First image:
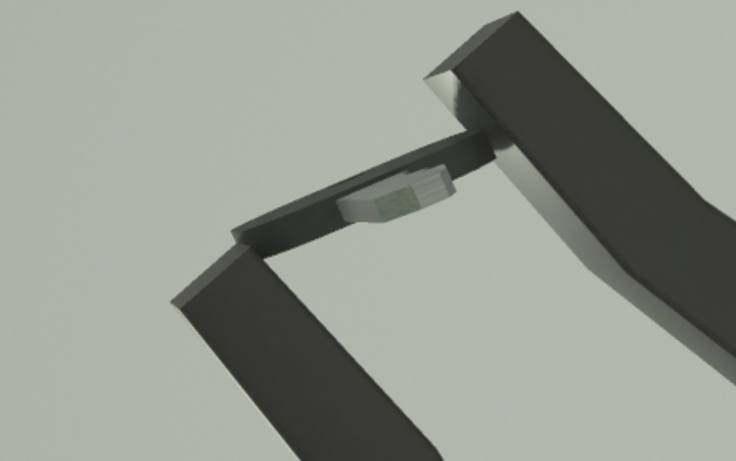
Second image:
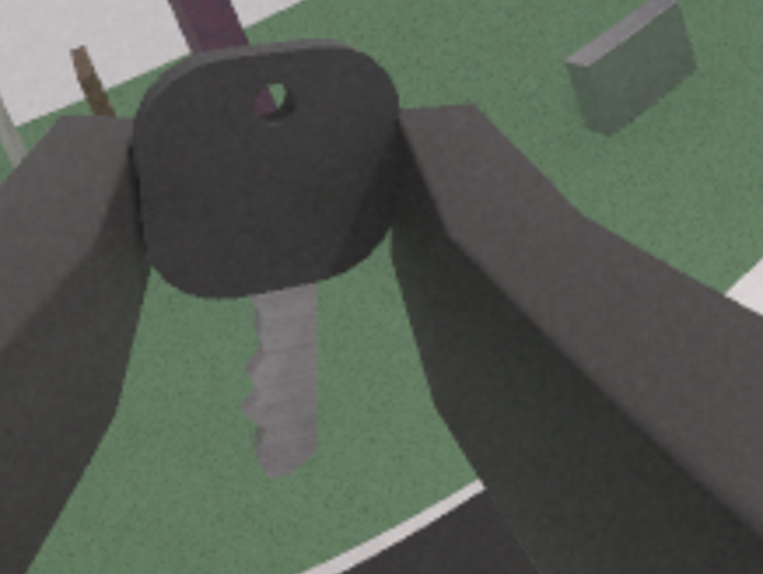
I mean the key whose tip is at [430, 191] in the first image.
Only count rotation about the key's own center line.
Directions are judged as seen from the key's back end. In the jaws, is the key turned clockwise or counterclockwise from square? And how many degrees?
counterclockwise, 18 degrees
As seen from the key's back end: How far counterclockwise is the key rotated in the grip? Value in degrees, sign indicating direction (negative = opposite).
18
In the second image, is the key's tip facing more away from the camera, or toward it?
away
